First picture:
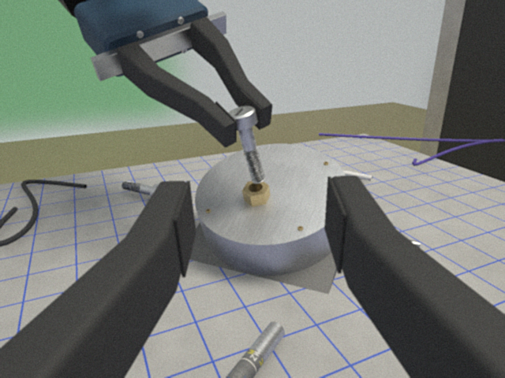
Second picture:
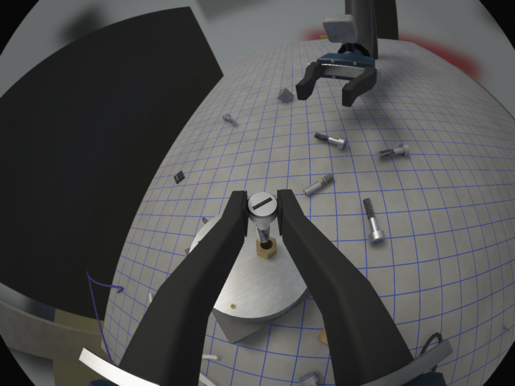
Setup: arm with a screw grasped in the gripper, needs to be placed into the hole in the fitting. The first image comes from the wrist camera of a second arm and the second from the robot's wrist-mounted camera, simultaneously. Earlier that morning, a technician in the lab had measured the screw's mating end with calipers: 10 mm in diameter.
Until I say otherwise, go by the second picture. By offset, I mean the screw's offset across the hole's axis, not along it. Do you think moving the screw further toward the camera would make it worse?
No
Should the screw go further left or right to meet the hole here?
right
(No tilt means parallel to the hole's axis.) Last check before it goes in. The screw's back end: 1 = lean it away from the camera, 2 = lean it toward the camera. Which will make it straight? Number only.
1
